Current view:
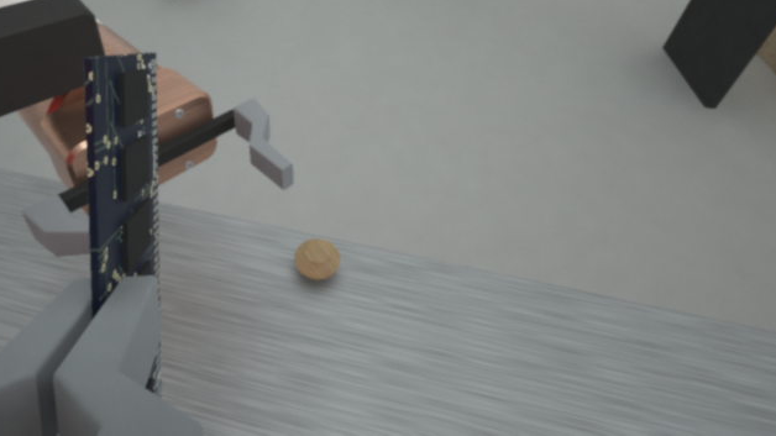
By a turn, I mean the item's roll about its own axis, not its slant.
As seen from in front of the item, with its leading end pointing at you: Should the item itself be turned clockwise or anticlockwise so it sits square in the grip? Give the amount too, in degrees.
clockwise, 3°
